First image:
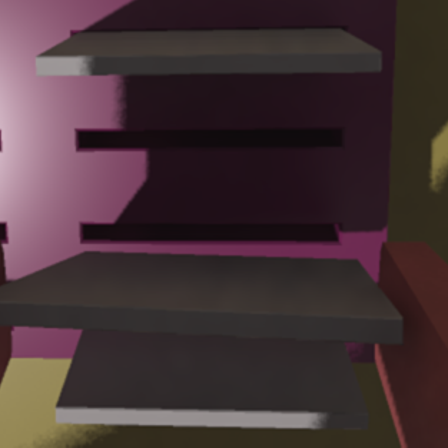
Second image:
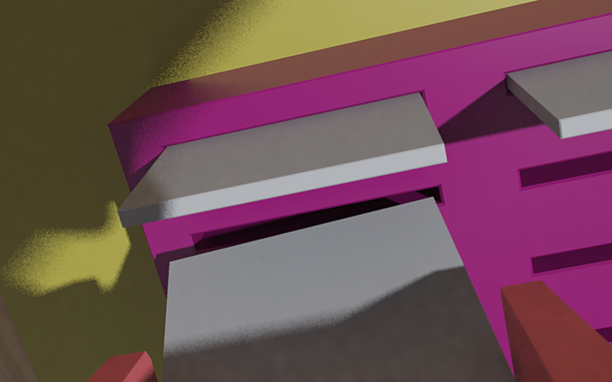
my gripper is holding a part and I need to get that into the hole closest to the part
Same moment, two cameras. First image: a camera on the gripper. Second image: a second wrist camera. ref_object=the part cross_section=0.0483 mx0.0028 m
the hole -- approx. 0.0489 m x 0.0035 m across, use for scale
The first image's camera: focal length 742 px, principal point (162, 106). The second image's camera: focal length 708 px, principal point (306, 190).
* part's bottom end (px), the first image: (217, 262)
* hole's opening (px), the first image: (209, 233)
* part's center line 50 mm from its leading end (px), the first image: (176, 319)
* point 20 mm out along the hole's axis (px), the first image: (208, 278)
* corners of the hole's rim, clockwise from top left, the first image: (81, 224), (340, 225), (339, 242), (82, 241)
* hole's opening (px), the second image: (314, 220)
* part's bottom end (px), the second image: (302, 234)
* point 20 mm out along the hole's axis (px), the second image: (309, 267)
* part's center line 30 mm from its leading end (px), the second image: (324, 363)
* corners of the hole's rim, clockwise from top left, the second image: (190, 236), (439, 187), (442, 203), (195, 252)
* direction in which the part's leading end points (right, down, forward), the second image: [-0.11, -0.57, 0.81]
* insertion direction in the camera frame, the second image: [0.05, -0.35, 0.94]
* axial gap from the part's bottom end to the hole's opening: 9.9 mm
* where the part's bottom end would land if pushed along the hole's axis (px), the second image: (304, 213)
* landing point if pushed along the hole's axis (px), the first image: (217, 242)

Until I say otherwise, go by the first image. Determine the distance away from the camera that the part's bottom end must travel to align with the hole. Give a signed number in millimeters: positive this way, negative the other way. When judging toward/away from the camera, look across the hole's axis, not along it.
-1.7

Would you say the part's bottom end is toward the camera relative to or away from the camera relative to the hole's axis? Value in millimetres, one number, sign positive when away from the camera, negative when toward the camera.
+1.7

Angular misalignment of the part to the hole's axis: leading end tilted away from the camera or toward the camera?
away

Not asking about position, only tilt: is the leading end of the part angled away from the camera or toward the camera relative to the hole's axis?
away

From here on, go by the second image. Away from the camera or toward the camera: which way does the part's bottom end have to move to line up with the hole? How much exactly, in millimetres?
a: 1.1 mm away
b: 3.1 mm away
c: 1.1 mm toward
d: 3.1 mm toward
a

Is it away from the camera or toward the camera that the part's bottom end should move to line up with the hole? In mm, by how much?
away, 1.1 mm
